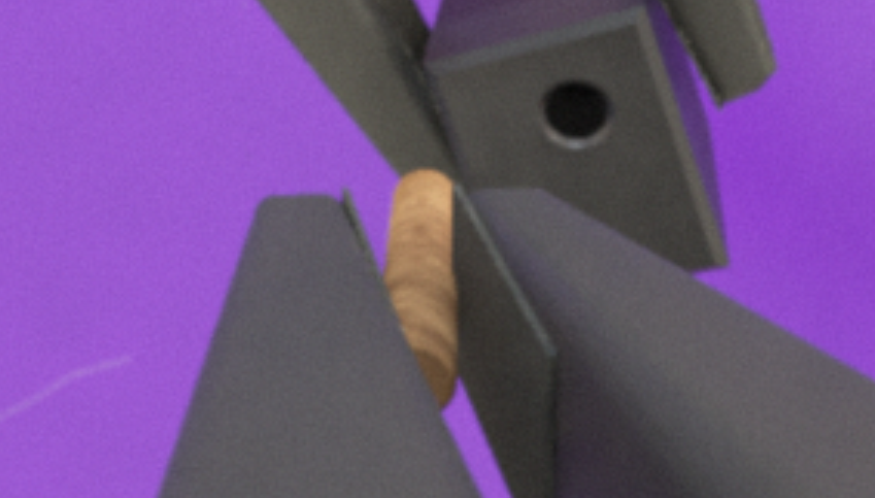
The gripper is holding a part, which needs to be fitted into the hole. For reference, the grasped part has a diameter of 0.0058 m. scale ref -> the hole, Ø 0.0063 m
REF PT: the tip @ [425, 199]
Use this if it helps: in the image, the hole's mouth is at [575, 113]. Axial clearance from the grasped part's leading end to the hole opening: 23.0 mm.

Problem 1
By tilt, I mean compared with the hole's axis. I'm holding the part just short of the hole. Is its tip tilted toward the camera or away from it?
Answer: Away from the camera.

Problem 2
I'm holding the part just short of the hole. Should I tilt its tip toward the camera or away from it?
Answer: Toward the camera.

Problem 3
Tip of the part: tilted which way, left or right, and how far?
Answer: 3° to the left

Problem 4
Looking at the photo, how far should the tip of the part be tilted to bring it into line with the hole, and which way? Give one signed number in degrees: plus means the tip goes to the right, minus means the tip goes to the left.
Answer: 3°

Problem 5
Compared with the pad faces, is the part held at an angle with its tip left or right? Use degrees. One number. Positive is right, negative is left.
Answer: +11

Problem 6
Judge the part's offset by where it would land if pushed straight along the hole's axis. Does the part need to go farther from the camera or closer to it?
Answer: Closer to the camera, by 1.2 mm.

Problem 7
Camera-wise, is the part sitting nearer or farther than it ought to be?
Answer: farther
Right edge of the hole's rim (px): [607, 118]
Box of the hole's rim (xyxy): [544, 85, 607, 142]
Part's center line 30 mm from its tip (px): [417, 321]
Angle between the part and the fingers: 11°
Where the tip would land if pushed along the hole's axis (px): [447, 104]
